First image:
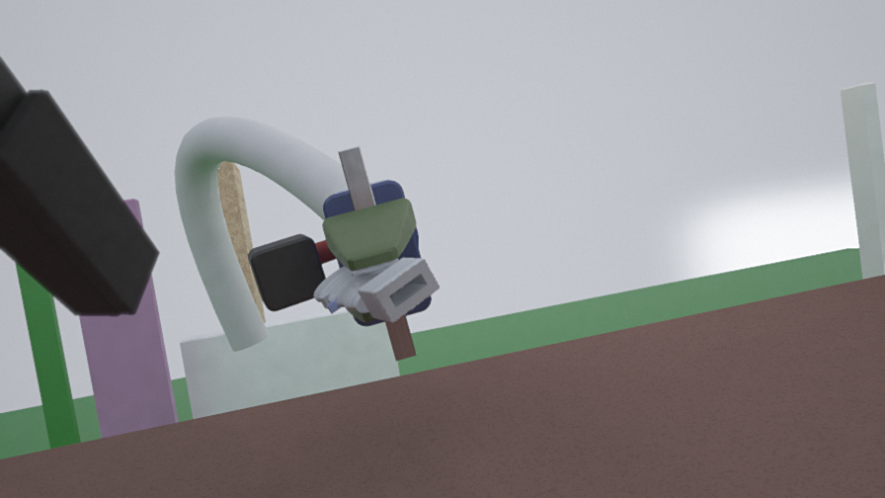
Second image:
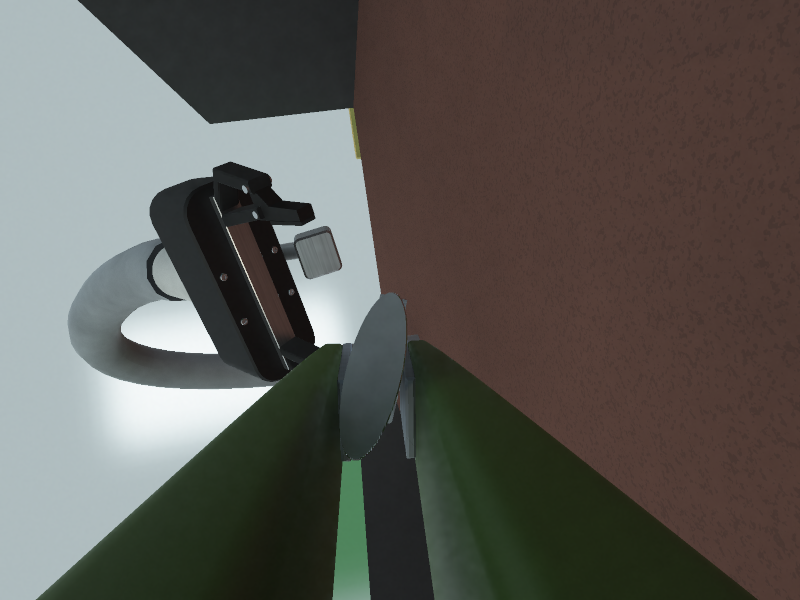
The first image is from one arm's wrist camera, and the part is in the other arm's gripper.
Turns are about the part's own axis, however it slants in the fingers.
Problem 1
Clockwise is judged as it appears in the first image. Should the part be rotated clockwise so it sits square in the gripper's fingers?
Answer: Yes
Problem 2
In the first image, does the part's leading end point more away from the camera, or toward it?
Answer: Toward
